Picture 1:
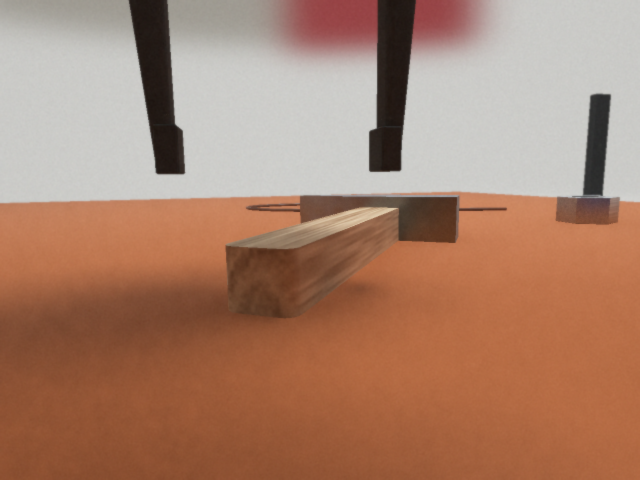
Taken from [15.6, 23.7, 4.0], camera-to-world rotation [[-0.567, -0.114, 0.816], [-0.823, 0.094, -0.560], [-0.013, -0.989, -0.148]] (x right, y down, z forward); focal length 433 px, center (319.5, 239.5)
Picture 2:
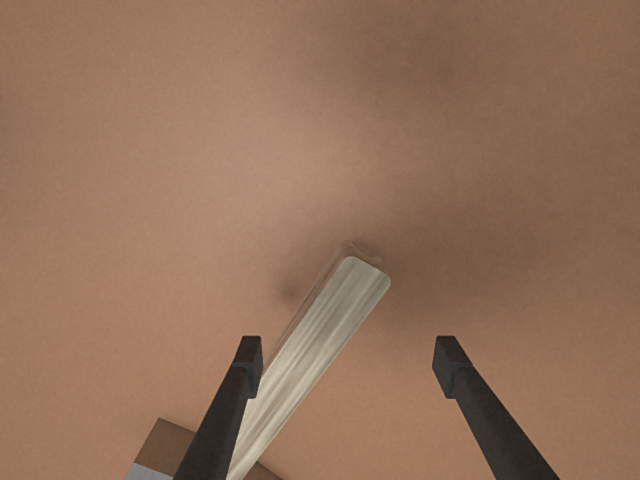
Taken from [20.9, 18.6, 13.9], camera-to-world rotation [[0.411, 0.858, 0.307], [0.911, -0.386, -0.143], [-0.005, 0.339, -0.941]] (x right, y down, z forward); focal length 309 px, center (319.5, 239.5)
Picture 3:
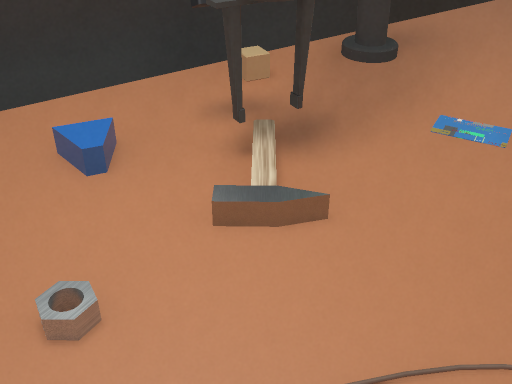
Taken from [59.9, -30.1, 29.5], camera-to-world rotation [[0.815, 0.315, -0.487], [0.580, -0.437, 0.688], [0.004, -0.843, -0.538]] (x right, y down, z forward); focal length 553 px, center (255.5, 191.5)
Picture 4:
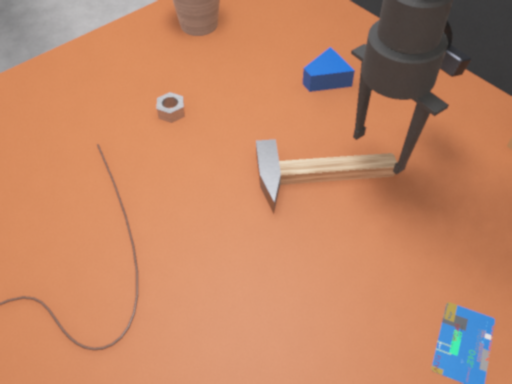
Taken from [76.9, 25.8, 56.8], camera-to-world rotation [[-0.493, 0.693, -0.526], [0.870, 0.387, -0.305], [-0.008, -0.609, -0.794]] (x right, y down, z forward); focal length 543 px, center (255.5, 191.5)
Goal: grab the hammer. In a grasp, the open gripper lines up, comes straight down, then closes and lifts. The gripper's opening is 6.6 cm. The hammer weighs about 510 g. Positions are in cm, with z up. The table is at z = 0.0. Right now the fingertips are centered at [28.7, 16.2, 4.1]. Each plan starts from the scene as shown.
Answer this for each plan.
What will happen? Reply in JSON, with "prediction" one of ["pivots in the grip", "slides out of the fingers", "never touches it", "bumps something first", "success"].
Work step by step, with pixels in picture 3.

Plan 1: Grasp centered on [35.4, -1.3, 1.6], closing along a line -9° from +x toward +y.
Open fingertips: [191, 214] and [244, 247]
Their height above the table: 1.6 cm
Way in: clear.
Between the pads: nothing. They close 0.9 cm to the side of it.
Answer: {"prediction": "never touches it"}

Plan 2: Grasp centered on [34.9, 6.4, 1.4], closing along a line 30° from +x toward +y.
Open fingertips: [229, 188] and [298, 192]
Their height above the table: 1.4 cm
Way in: clear.
The fingers overlap it by 0.6 cm from their tips.
Width at the pads: 2.4 cm
Once gripped, the pads press on it about 5° from head-on.
Weight: about 510 g
Center of mass: [260, 201], 1.8 cm horizontally from the middle of where it's gripped
The pads can hold that.
Answer: {"prediction": "success"}

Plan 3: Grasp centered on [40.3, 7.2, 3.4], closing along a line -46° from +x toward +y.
Open fingertips: [310, 168] and [328, 207]
Their height above the table: 3.4 cm
Way in: clear.
Between the pads: nothing. They close 0.7 cm short of it.
Answer: {"prediction": "never touches it"}
